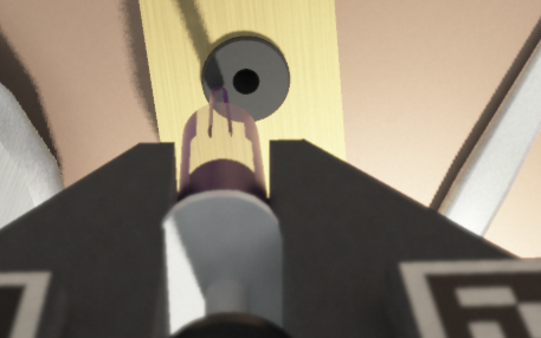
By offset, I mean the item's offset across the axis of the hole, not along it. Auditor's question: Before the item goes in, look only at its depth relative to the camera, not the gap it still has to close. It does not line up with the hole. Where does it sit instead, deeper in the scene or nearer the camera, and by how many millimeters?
Deeper in the scene, 1.5 mm
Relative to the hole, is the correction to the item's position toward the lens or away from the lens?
Toward the lens
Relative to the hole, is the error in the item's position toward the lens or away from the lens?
Away from the lens
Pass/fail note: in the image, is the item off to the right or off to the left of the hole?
Off to the left
